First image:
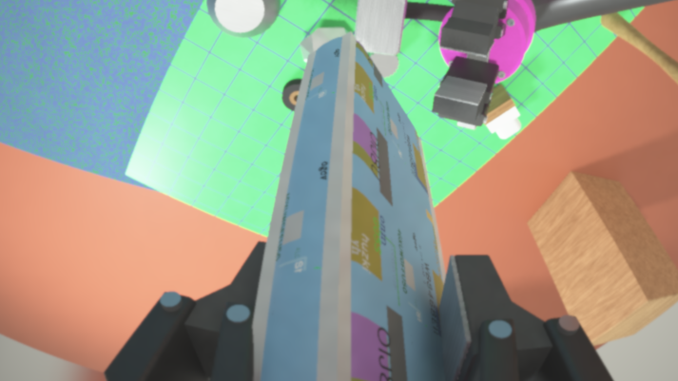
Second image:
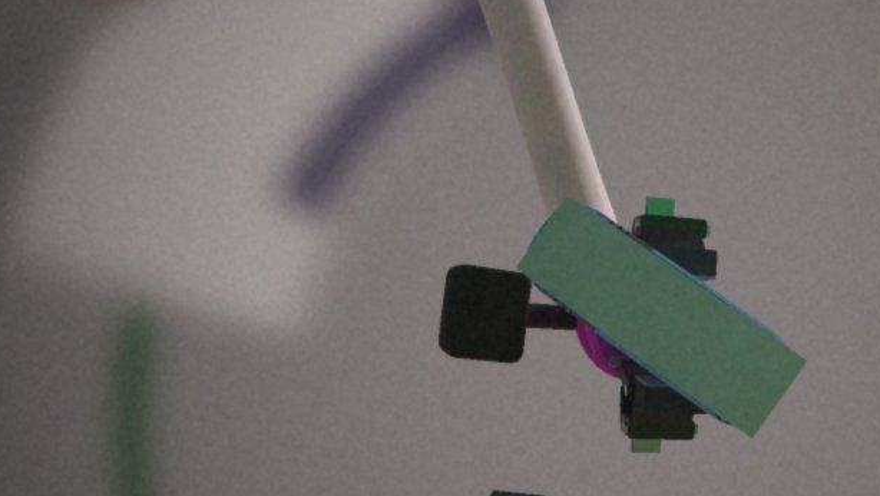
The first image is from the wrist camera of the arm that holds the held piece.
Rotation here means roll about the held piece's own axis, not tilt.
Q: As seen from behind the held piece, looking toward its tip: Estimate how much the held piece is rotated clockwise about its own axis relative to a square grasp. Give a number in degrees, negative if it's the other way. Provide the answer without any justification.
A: -32
